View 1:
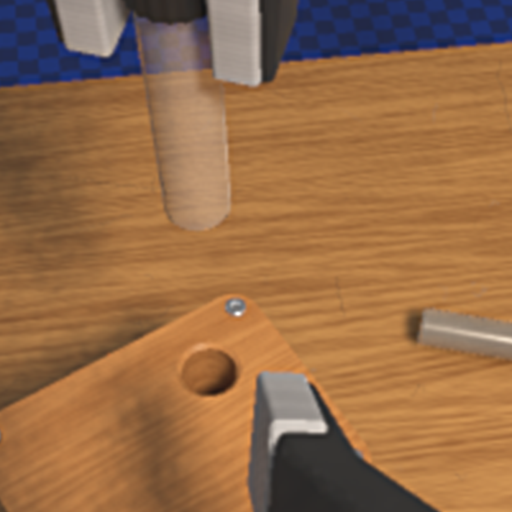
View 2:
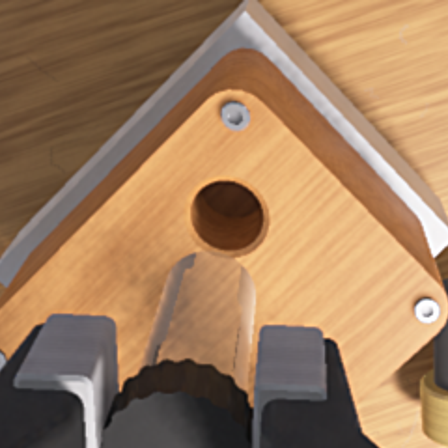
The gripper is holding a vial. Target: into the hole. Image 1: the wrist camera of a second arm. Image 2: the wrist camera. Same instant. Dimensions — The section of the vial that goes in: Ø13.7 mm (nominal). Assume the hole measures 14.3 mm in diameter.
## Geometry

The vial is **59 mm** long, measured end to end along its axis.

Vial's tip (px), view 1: [197, 207]
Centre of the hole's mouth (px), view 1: [209, 369]
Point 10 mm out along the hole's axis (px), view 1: [206, 347]
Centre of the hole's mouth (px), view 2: [227, 217]
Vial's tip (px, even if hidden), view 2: [211, 291]
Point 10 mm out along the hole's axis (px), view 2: [224, 231]
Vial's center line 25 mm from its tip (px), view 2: [199, 350]
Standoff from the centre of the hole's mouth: 55.8 mm
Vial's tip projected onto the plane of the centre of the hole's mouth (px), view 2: [229, 200]
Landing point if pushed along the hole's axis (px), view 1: [214, 359]
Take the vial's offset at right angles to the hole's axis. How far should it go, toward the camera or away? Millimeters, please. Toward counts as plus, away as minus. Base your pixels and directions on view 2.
-3.4 mm
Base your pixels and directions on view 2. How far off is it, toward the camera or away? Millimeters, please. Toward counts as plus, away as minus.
+3.4 mm
